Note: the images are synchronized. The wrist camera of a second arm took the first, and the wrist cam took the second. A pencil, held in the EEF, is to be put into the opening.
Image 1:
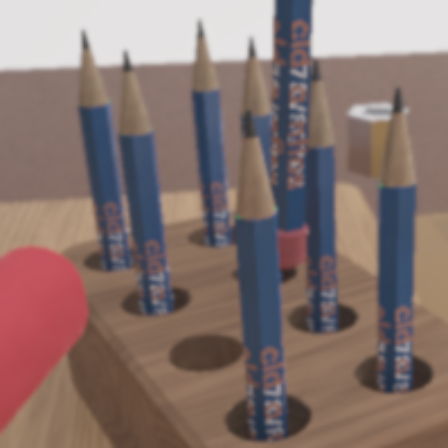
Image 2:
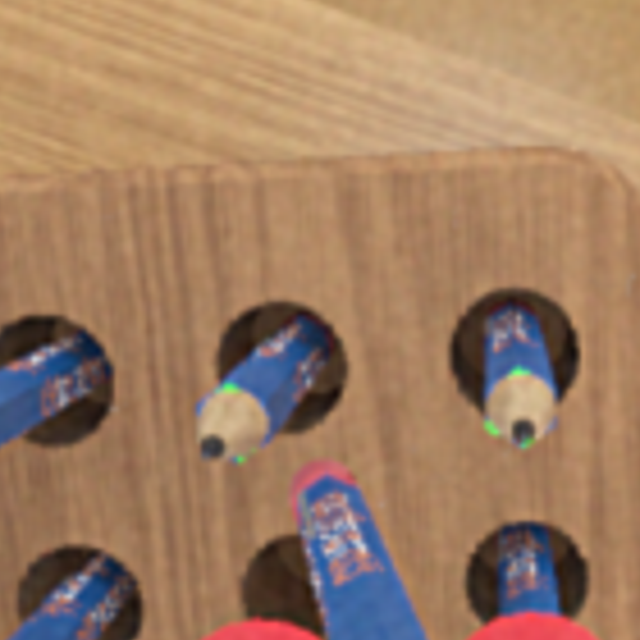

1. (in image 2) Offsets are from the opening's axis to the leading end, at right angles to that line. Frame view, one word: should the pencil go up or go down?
down

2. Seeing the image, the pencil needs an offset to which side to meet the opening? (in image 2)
The left

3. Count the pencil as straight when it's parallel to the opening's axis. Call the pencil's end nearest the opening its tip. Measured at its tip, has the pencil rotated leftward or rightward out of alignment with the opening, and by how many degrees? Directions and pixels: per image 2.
Leftward, 9°

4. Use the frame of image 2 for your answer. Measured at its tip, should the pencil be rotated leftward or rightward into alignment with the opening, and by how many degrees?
Rightward, 9°
